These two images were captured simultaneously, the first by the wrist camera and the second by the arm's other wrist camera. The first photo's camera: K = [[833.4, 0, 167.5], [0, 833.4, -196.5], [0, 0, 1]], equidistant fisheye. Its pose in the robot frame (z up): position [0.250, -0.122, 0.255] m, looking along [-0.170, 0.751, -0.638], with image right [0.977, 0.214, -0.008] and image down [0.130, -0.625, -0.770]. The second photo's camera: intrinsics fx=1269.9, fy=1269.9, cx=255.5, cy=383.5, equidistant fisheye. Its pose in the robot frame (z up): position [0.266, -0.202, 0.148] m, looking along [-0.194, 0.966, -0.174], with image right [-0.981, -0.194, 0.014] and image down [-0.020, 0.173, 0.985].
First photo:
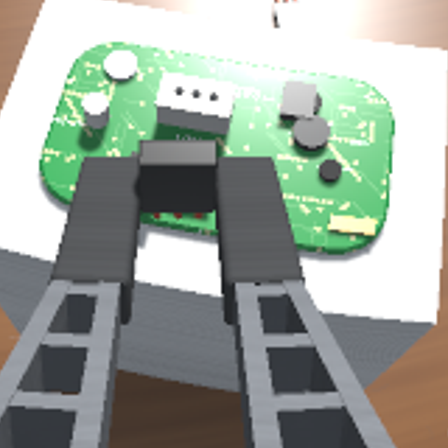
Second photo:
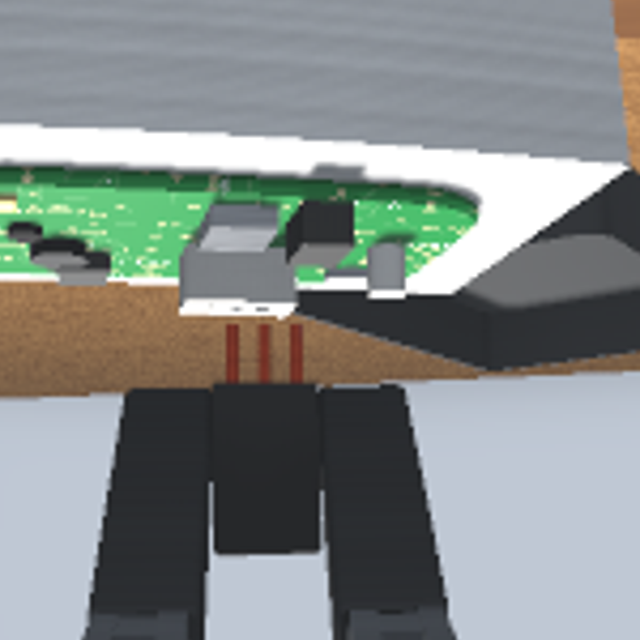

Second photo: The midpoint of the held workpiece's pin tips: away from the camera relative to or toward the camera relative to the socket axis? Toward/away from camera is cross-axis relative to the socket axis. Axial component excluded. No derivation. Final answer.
toward

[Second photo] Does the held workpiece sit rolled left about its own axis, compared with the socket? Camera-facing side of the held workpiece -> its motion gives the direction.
yes

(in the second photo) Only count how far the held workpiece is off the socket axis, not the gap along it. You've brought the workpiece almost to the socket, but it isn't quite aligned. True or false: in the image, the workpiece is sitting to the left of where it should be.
False
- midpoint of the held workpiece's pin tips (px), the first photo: [177, 215]
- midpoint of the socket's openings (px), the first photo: [196, 94]
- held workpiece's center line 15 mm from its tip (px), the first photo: [178, 180]
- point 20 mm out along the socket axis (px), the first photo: [198, 39]
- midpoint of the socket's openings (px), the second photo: [237, 308]
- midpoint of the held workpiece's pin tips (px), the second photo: [263, 325]
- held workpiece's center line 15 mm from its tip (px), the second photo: [265, 460]
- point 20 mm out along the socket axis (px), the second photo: [238, 455]
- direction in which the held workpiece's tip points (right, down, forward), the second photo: [-0.01, -0.98, 0.17]
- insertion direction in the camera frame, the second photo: [-0.01, -0.98, 0.17]
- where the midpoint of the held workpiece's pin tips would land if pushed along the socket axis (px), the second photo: [262, 245]
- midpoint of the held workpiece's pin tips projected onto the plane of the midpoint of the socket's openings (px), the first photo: [177, 234]

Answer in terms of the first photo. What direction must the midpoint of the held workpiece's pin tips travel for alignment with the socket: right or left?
right

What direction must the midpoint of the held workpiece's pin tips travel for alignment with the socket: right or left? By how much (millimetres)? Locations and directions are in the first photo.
right, 2.8 mm
